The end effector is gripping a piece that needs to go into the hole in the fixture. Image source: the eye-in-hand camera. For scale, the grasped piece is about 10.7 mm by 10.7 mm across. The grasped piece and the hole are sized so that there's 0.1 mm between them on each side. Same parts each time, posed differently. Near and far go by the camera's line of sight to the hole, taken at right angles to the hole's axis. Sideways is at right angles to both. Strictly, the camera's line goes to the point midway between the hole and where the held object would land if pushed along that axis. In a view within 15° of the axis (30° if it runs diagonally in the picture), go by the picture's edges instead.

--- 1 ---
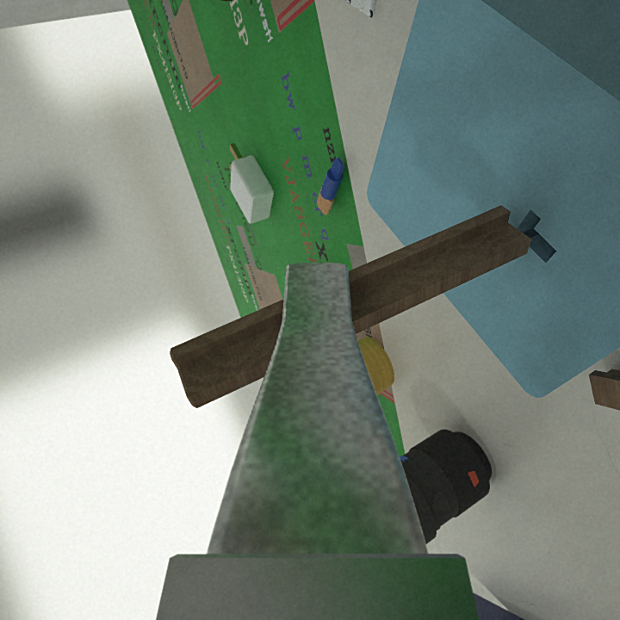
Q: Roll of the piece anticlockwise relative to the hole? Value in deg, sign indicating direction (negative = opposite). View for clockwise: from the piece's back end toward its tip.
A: 16
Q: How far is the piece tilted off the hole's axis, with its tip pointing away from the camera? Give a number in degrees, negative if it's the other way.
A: -8
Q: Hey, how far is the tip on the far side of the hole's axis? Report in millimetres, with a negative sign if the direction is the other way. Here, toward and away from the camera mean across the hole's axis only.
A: 1
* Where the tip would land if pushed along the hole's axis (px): x=524, y=229
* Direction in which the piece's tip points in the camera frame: [0.89, -0.40, 0.22]

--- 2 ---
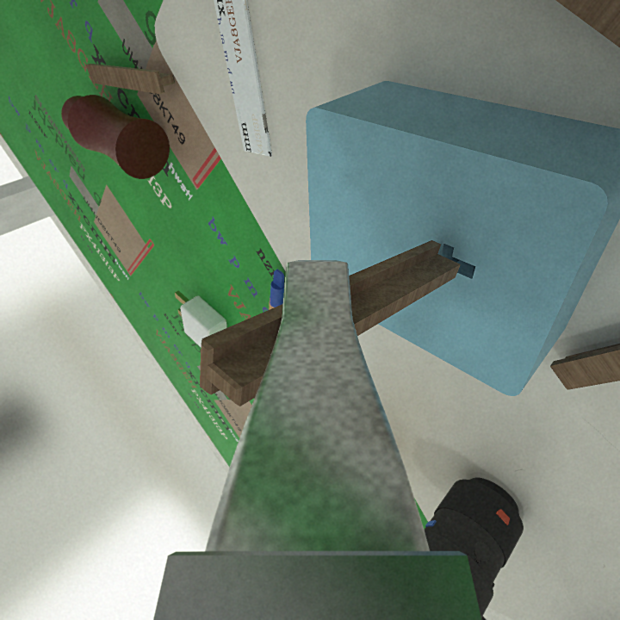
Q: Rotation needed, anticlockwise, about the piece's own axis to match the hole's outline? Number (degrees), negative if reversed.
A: 2
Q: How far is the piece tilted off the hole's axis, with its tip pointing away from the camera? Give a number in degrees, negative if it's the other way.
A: 12
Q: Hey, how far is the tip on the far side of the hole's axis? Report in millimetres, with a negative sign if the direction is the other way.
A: 2
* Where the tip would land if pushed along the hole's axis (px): x=445, y=261
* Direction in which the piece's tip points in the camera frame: [0.65, -0.32, 0.69]

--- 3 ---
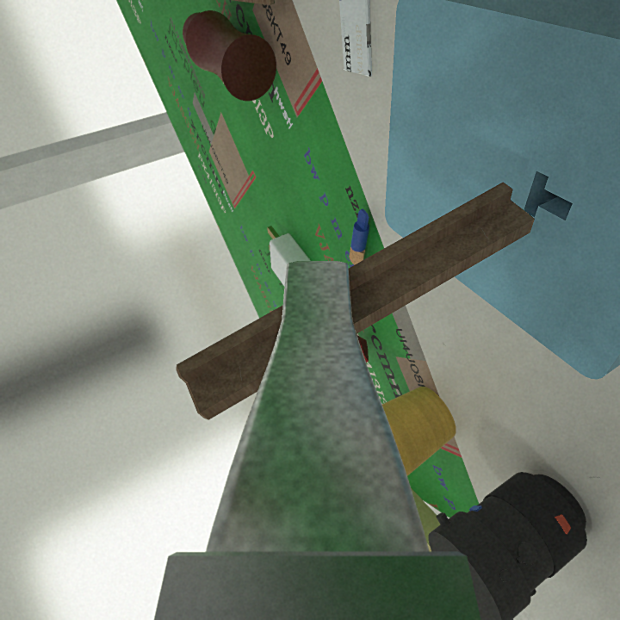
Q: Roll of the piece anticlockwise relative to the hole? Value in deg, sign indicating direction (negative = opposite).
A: -6
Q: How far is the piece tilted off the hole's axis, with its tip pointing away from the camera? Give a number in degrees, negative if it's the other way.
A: -11
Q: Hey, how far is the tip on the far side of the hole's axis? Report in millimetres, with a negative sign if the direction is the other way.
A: 1
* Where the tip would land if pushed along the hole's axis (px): x=542, y=199
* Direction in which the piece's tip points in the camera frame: [0.86, -0.49, 0.13]

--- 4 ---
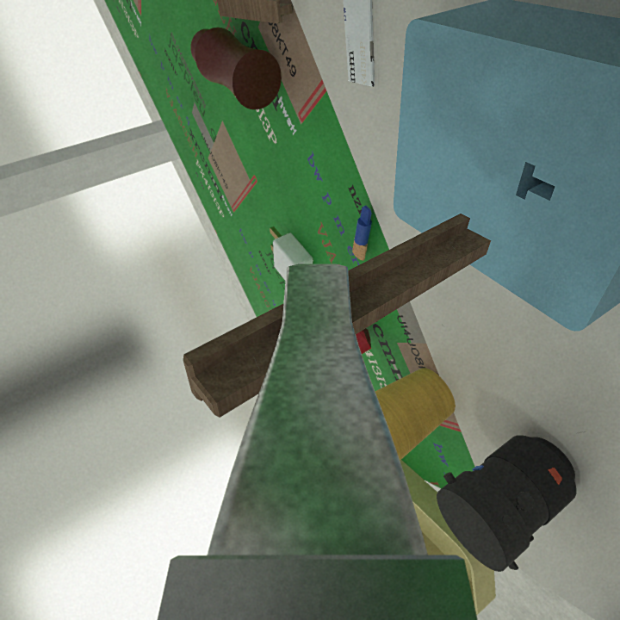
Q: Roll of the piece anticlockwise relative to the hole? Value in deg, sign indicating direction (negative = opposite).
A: -1
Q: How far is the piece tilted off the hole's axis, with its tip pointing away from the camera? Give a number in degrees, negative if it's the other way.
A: 8
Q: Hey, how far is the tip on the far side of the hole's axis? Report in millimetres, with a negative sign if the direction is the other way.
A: 2
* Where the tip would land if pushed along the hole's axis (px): x=539, y=203
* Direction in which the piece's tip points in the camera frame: [0.77, -0.42, 0.49]

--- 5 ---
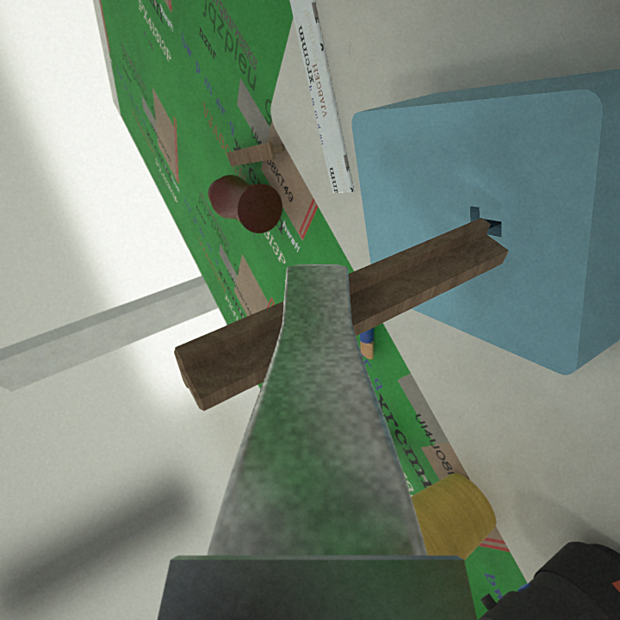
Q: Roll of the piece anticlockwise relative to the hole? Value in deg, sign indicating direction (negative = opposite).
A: -25
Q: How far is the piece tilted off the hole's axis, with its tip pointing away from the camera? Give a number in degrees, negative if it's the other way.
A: 0
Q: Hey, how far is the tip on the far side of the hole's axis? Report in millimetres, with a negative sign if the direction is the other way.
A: -9
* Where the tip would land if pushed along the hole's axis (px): x=517, y=232
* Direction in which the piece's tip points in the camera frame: [0.84, -0.38, 0.39]

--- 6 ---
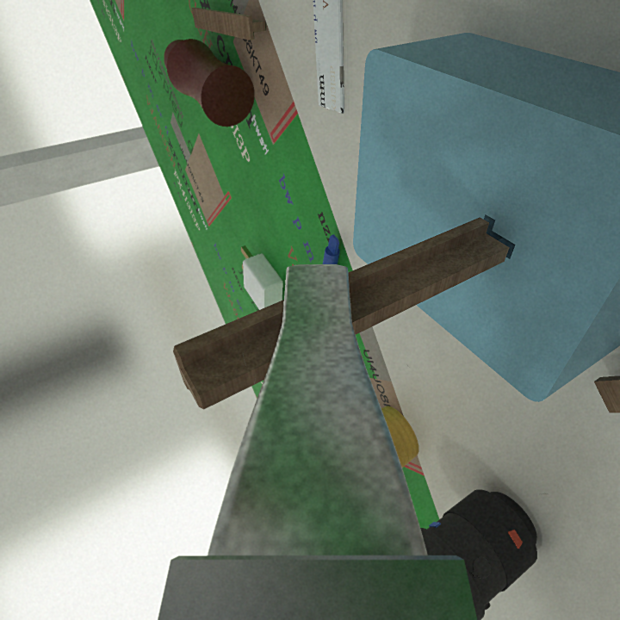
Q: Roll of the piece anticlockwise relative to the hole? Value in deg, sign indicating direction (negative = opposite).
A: 0
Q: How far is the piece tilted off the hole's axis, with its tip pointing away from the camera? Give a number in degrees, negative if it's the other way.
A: 0
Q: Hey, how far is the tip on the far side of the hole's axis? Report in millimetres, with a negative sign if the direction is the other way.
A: 0
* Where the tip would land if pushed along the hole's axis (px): x=495, y=241
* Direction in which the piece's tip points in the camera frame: [0.84, -0.38, 0.39]

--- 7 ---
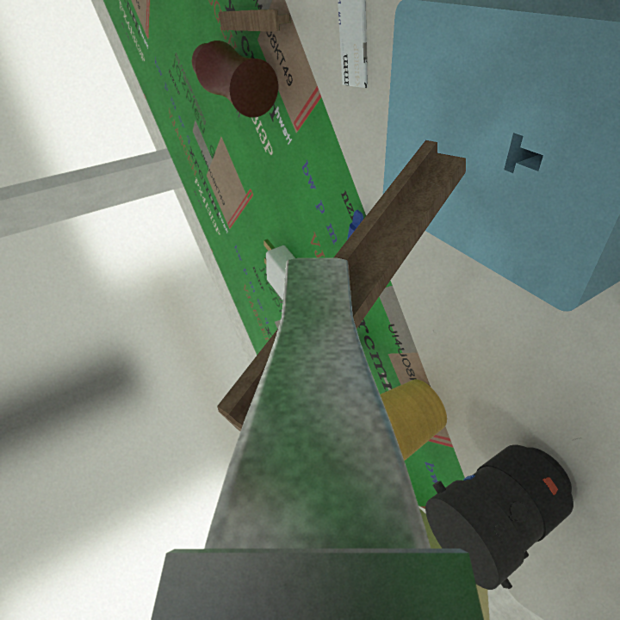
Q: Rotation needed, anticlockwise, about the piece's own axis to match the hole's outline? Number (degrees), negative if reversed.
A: 1
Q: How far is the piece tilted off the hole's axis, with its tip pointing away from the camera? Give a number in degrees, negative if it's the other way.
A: 7
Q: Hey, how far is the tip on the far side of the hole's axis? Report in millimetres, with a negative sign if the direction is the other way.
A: 0
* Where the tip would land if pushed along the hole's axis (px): x=520, y=135
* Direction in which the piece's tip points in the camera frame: [0.56, -0.74, 0.36]
